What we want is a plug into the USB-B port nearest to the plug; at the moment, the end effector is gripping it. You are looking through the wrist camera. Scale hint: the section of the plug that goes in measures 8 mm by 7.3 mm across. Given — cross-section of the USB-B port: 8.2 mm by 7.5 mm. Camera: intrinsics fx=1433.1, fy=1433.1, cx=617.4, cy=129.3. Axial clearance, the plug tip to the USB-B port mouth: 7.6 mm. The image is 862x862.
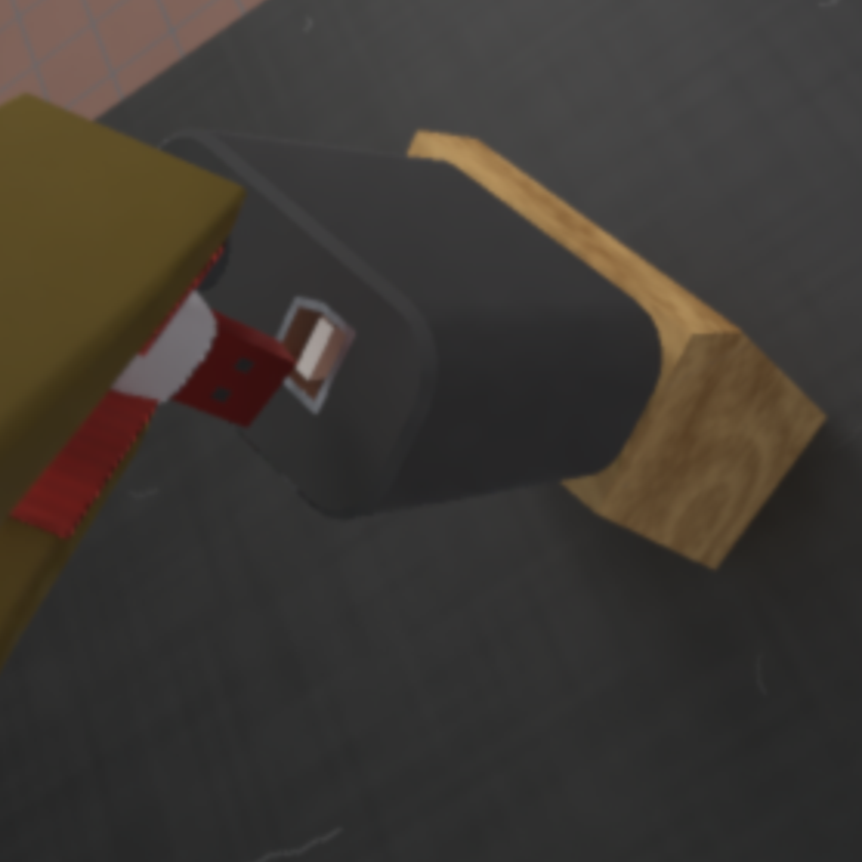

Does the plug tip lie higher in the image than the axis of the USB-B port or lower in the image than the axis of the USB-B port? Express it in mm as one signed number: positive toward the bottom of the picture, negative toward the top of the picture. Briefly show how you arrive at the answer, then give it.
Tip at (258, 376), USB-B port at (309, 348)
Gap along the axis ≈ 7.6 mm
Pushed straight in, it lands at (313, 373)
Its miss has a component of 24.9 px toward the bottom of the picture
Scale that way ≈ 9.68 px/mm
Offset = 24.9 / 9.68 = 2.6 mm
So: 2.6

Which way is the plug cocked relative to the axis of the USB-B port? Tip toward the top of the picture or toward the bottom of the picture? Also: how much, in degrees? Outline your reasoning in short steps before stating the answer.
Tip at (258, 376)
10 mm back along its center line: (184, 344)
If it were straight, that would be at (178, 381)
The difference has a component of 36.0 px toward the top of the picture
At about 10.72 px/mm, that's 36.0 / 10.72 = 3.4 mm
Its tail end leans asin(3.4 / 10) = 20° that way, so its tip points toward the bottom of the picture
So: down, 20°
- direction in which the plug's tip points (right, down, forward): [0.52, 0.43, 0.74]
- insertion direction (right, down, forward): [0.54, 0.10, 0.83]
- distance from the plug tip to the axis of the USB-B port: 2.6 mm
